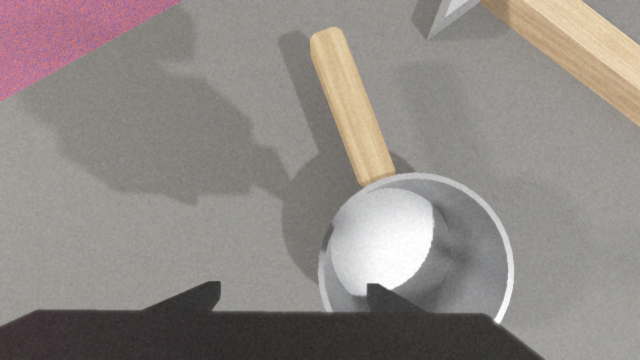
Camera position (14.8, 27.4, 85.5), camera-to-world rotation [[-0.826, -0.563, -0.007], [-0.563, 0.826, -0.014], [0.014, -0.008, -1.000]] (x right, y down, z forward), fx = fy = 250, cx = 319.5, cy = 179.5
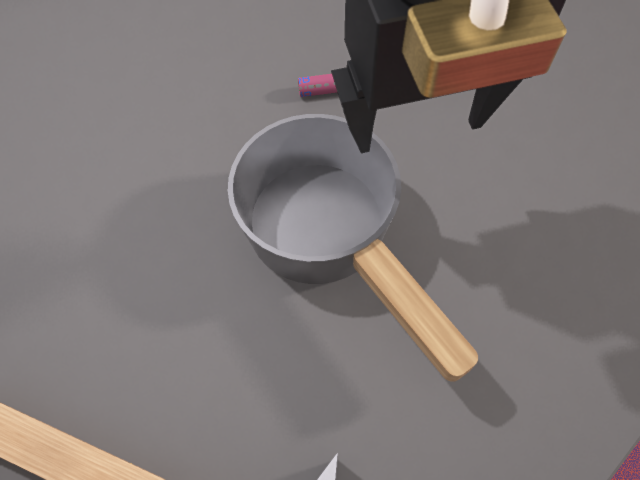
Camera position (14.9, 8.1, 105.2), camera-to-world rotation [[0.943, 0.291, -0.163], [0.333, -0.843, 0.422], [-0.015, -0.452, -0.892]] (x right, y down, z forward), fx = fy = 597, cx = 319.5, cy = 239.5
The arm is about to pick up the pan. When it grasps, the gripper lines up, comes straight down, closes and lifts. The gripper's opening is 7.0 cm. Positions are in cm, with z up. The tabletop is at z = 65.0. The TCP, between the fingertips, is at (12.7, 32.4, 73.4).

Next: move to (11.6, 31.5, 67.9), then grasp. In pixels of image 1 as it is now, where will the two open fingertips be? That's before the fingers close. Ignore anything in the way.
(270, 254) and (370, 255)

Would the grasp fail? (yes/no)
no

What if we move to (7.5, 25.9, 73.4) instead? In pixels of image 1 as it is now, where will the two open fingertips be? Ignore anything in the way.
(385, 239) and (528, 241)

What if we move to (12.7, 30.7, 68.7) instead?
(262, 238) and (366, 239)
